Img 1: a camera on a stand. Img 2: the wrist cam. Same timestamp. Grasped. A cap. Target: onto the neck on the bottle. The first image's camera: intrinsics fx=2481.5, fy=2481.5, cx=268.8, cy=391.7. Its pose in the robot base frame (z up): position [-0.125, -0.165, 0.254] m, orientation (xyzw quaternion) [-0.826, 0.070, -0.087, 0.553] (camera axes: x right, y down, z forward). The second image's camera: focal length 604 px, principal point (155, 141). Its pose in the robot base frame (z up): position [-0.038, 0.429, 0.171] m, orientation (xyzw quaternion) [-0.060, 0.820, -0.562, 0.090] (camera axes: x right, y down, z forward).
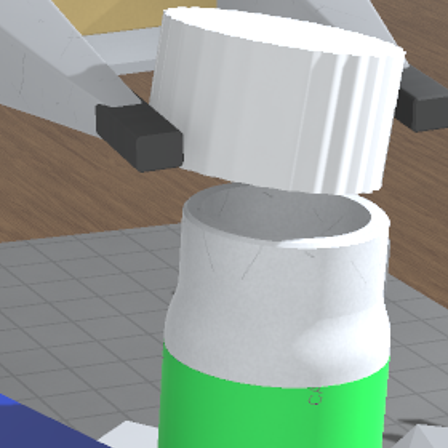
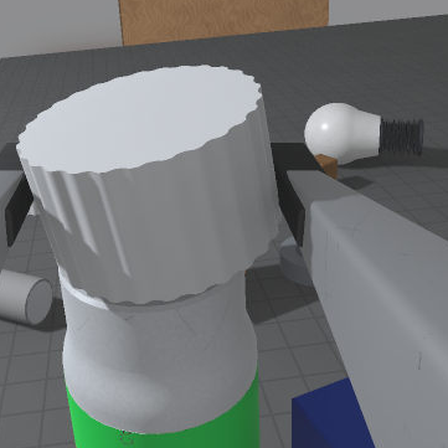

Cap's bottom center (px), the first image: (262, 165)
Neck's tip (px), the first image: (286, 210)
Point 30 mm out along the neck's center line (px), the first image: (296, 69)
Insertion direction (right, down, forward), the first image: [-0.07, 0.93, 0.37]
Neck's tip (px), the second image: (150, 252)
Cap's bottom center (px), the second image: (166, 226)
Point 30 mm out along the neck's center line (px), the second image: (139, 130)
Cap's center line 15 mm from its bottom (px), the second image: (151, 167)
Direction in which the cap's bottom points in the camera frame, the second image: [0.22, 0.89, 0.41]
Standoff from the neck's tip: 8.8 mm
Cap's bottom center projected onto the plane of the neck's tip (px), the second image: (169, 260)
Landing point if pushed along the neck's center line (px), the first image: (259, 206)

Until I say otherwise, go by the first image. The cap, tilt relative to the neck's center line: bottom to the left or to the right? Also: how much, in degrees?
Left, 6 degrees

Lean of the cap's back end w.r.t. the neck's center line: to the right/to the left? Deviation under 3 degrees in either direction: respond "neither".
Right

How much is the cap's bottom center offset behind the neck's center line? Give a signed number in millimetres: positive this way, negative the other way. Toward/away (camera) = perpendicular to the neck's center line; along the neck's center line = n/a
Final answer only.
1.9

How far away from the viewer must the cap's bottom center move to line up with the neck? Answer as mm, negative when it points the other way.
-1.9

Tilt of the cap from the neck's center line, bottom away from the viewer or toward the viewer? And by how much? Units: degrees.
Toward, 7 degrees

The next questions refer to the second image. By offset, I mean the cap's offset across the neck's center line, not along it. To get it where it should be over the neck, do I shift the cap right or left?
left

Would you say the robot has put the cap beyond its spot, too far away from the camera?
No

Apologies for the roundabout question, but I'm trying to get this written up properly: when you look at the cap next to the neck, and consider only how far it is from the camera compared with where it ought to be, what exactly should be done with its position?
Move it farther from the camera
